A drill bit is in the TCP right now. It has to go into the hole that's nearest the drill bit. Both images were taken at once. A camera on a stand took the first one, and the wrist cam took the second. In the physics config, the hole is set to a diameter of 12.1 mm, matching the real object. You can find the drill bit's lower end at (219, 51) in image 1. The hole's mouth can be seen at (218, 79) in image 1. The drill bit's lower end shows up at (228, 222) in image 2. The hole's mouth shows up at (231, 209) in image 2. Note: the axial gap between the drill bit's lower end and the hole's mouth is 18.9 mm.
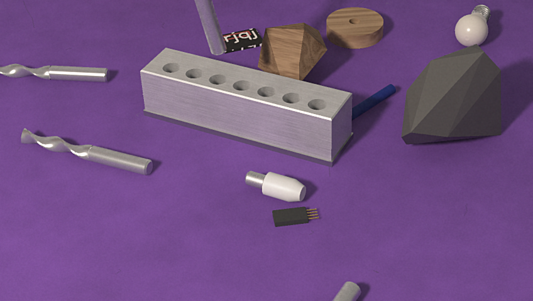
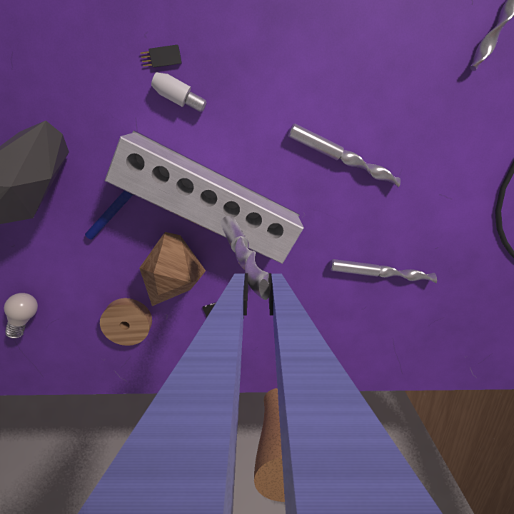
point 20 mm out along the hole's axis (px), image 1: (216, 53)
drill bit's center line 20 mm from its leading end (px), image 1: (211, 25)
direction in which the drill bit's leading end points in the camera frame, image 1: [0.23, 0.77, 0.59]
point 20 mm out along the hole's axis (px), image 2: (230, 217)
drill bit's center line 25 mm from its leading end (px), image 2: (234, 235)
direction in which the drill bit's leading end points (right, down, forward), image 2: [-0.23, -0.38, 0.89]
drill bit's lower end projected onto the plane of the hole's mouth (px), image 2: (229, 214)
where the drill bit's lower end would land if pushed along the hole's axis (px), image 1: (221, 76)
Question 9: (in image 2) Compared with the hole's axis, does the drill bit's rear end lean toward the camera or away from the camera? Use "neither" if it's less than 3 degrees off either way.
neither
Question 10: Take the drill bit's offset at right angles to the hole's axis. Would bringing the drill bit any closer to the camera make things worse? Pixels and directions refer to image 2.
No
